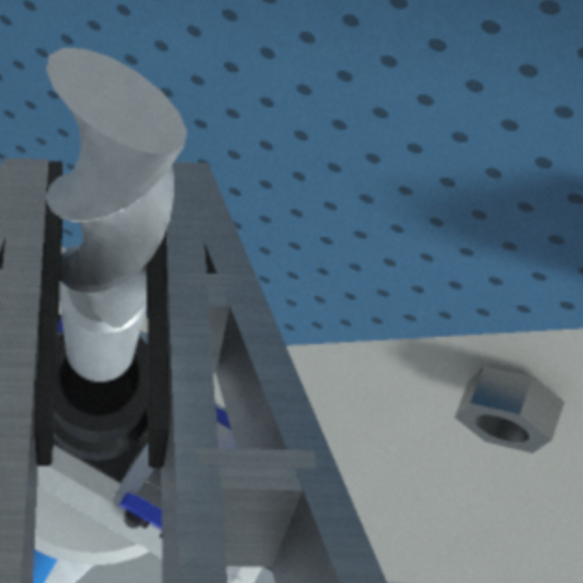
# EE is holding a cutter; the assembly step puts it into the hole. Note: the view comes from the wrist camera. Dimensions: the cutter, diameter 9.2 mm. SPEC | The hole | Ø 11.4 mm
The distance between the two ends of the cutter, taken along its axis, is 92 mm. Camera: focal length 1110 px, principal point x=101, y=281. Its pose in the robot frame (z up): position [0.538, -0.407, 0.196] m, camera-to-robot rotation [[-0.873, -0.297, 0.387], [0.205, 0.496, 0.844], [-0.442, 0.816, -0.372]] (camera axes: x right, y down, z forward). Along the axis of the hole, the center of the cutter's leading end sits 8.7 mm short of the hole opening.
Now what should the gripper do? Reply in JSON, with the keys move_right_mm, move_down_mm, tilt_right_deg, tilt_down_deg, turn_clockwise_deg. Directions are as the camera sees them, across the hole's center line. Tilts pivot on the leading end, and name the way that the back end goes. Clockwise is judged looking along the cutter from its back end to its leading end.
{"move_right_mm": 0.0, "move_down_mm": 2.5, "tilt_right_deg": 0, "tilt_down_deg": 0, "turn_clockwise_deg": 0}

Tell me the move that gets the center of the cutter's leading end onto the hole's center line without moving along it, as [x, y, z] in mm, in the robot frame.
[-0.9, 0.8, 2.2]

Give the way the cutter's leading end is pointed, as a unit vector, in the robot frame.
[0.33, 0.93, -0.19]

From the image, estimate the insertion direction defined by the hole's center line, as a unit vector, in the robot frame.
[0.33, 0.93, -0.19]

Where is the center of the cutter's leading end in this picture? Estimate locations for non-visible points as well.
x=100, y=348

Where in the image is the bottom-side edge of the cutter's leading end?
x=100, y=375

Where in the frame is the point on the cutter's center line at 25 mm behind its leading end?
x=102, y=315

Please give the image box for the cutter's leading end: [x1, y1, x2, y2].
[73, 322, 126, 375]

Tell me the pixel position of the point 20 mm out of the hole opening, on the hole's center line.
x=100, y=354

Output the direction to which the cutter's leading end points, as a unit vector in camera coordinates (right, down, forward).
[-0.01, 0.21, 0.98]

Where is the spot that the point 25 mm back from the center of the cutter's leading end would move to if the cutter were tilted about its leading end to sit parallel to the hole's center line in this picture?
x=102, y=315

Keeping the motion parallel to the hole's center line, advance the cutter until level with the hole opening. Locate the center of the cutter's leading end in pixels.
x=99, y=357
